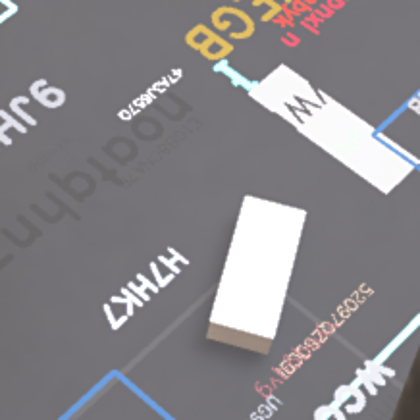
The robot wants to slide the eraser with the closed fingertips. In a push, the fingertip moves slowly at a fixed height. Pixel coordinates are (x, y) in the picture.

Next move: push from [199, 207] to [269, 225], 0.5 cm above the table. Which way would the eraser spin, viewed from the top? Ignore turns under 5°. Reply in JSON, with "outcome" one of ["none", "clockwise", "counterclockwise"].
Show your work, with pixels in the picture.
In the picture, it goes mostly right.
The center of mass is at [256, 273].
The push's line passes above the center of mass.
Pushing right, above the center of mass, turns it clockwise.
Answer: {"outcome": "clockwise"}
